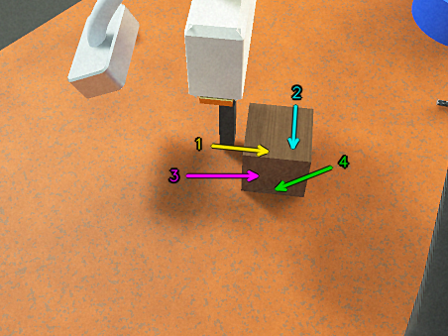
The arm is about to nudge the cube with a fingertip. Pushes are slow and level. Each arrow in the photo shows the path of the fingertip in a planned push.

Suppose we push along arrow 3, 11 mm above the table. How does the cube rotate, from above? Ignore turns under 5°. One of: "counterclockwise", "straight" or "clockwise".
counterclockwise

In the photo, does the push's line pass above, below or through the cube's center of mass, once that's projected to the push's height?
Below it

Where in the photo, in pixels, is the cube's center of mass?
(276, 150)

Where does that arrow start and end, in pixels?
From (187, 175) to (256, 175)
